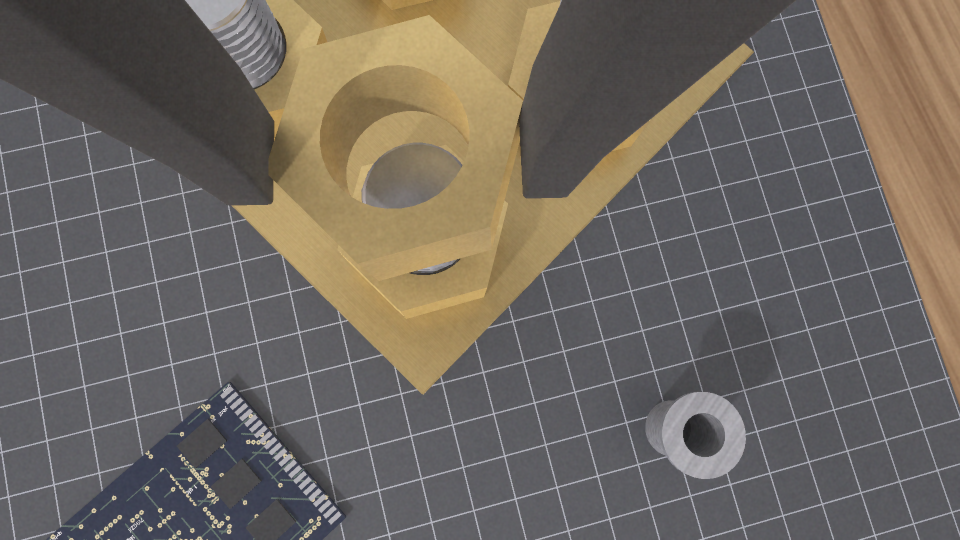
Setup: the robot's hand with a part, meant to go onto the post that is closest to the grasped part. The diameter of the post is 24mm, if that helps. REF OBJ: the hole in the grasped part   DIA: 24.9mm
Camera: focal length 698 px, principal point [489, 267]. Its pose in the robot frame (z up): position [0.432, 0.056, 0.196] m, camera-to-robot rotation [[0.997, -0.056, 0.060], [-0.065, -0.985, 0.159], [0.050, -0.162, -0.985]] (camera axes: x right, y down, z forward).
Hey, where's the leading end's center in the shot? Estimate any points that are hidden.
[410, 171]
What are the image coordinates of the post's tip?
[417, 194]
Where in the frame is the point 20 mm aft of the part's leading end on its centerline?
[394, 136]
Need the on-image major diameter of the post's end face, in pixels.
104 px
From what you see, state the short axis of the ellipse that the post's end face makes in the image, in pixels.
100 px
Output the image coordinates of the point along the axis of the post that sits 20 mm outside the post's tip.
[412, 164]
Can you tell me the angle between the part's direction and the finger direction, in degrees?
4.5 degrees
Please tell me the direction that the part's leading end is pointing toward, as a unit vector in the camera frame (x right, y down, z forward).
[0.02, 0.16, 0.99]
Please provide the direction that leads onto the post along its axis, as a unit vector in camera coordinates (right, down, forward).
[-0.05, 0.16, 0.99]
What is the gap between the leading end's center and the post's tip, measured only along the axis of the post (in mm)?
10.1 mm
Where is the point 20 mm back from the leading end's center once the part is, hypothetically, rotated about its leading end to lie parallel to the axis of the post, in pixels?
[402, 136]
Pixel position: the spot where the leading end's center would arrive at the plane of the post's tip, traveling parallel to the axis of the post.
[413, 186]
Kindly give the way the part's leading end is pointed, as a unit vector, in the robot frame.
[0.07, 0.00, -1.00]
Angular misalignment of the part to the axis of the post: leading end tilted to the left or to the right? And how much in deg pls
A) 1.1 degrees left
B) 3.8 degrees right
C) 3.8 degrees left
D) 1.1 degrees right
B
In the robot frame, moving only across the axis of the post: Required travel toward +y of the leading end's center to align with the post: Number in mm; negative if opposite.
-1.8
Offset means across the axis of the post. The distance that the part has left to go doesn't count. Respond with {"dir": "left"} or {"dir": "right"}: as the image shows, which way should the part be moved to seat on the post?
{"dir": "right"}
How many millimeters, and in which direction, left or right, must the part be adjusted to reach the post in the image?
0.6 mm, right
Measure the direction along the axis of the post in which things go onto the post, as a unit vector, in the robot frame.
[0.00, 0.00, -1.00]
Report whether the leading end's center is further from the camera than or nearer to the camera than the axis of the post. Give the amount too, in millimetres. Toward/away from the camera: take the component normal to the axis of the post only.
further, 1.9 mm
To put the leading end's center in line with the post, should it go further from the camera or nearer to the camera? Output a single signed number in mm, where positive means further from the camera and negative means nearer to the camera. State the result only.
-1.9
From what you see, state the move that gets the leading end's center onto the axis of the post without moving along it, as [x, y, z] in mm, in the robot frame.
[0.9, -1.8, 0.0]
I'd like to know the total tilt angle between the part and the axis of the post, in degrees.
3.8 degrees
